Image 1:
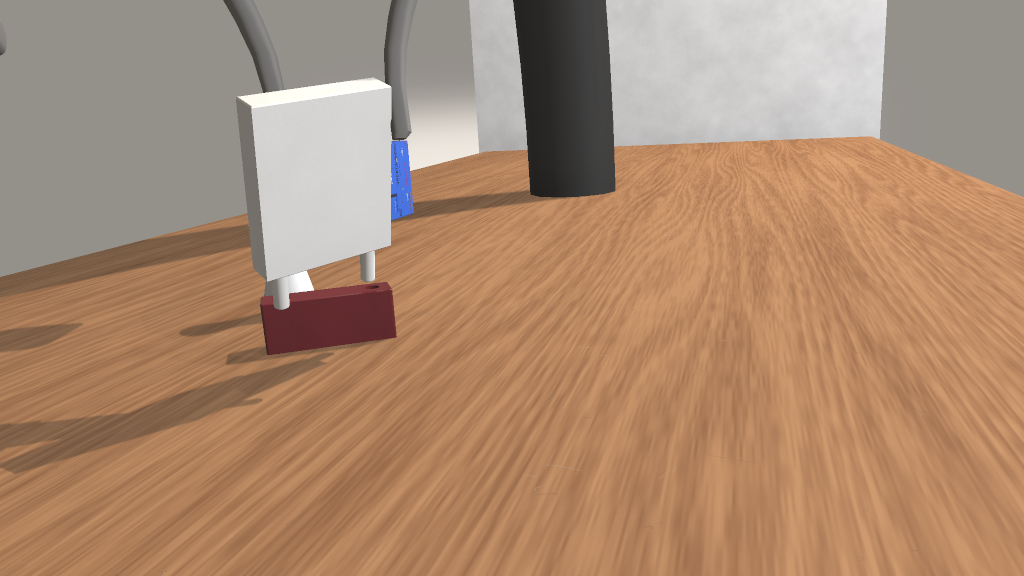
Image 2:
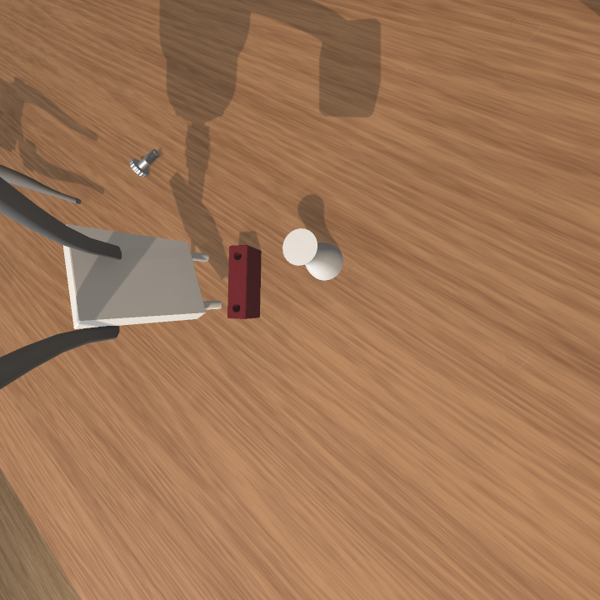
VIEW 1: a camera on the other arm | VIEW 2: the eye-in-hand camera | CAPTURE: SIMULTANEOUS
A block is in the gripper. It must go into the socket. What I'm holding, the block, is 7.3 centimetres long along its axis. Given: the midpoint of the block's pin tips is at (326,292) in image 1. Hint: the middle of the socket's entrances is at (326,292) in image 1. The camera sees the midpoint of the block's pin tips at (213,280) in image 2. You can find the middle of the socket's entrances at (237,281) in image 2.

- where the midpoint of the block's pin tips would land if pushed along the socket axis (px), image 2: (217,281)
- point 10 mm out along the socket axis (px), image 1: (323,266)
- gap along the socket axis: 3.6 mm

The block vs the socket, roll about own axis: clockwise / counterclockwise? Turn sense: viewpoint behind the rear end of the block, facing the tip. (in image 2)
counterclockwise
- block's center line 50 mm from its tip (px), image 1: (320,160)

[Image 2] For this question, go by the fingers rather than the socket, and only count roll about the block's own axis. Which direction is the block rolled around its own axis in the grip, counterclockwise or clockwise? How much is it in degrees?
counterclockwise, 23.7°

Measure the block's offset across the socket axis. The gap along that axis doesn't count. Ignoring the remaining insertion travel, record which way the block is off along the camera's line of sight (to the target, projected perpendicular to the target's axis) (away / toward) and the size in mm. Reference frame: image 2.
Away, 15.3 mm

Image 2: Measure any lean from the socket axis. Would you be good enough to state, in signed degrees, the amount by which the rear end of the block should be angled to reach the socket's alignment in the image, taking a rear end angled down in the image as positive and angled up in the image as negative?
-5.0°
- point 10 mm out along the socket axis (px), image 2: (227,280)
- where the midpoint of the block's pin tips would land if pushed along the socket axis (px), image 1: (327,302)
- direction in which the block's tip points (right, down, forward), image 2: [0.63, -0.02, 0.77]

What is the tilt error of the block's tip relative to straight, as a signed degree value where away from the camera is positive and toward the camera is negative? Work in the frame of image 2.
-18.7°
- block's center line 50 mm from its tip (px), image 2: (127,277)
